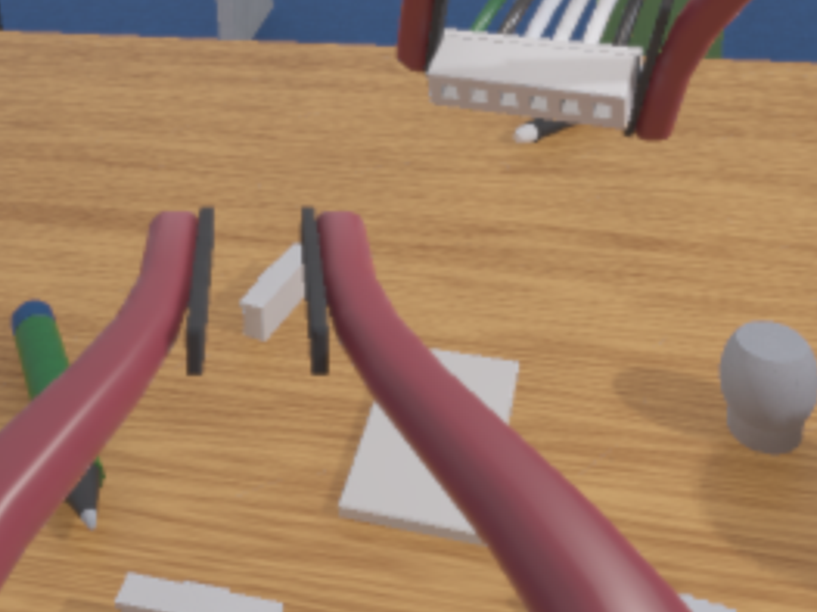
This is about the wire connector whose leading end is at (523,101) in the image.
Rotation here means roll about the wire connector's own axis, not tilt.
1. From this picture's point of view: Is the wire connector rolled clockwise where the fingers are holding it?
No
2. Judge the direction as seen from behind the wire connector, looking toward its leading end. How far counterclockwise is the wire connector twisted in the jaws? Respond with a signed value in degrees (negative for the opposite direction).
-13
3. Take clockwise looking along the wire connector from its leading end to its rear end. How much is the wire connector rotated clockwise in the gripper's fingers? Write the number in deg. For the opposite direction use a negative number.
-13
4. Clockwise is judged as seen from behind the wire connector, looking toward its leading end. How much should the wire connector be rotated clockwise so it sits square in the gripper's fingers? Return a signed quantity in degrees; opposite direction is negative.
-13
